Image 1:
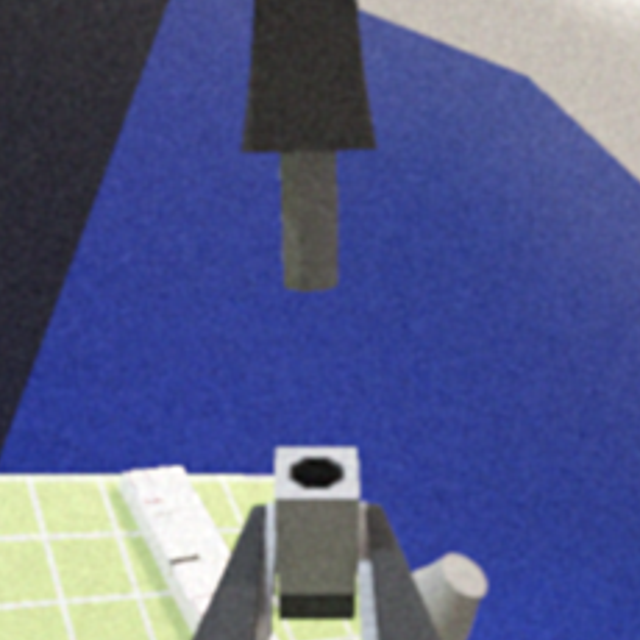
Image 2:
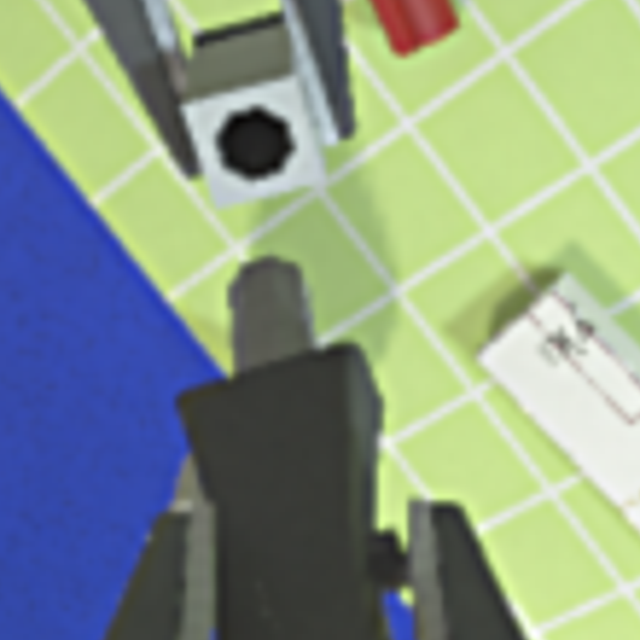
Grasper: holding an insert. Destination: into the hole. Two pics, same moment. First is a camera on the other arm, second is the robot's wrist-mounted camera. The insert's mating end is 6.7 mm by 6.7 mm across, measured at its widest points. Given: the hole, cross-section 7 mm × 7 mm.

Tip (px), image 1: (310, 284)
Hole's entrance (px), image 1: (316, 472)
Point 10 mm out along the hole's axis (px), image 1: (316, 412)
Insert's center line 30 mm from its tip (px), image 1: (305, 25)
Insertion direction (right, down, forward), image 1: [0.00, 0.84, 0.55]
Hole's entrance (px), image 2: (254, 143)
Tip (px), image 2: (268, 286)
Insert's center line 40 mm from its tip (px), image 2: (301, 610)
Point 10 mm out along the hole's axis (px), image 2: (253, 182)
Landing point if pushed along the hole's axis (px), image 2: (270, 170)
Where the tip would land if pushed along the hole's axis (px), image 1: (311, 458)

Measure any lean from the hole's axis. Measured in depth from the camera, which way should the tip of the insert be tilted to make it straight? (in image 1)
Away from the camera

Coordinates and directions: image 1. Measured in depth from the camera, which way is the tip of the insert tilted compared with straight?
Toward the camera

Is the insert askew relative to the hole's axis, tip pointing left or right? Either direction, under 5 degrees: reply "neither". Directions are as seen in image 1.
neither

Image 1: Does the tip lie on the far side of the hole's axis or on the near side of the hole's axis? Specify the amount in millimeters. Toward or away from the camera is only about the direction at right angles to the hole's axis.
Far side, 3.2 mm

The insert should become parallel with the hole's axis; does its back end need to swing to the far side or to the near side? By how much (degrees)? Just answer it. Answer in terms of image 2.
Near side, 9.6 degrees

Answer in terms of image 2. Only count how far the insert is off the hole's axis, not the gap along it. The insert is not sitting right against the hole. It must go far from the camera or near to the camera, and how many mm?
Near to the camera, by 2.8 mm.

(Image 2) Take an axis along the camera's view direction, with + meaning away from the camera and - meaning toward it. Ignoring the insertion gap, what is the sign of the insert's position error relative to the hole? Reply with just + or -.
+
